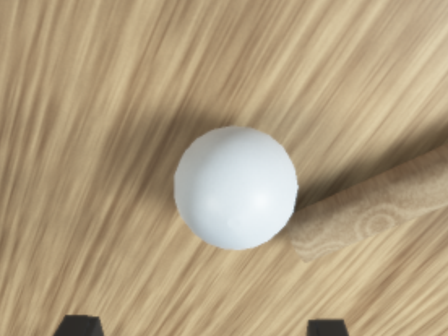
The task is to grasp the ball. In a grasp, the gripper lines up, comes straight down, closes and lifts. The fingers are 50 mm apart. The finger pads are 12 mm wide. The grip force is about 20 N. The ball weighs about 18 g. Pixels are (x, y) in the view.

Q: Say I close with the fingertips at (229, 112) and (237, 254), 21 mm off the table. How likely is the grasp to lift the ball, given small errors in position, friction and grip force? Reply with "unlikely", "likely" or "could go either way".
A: likely
